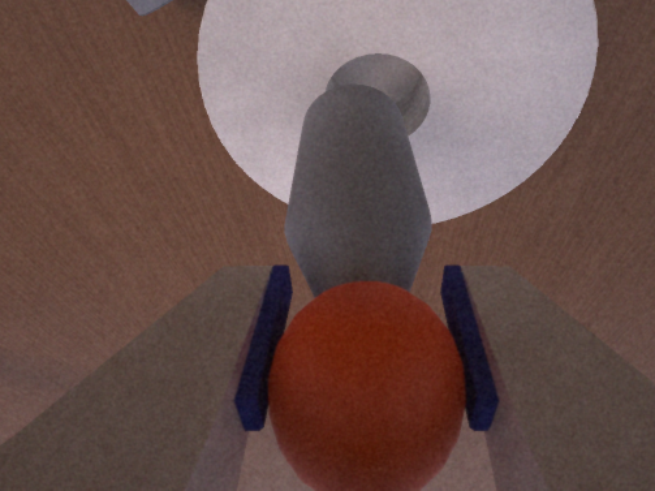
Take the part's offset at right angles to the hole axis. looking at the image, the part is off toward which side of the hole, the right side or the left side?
the left side
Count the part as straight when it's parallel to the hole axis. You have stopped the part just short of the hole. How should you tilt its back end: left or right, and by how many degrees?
Left, 3°
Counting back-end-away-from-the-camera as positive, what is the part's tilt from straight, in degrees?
-8 degrees
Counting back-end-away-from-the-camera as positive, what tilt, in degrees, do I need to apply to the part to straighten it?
8 degrees
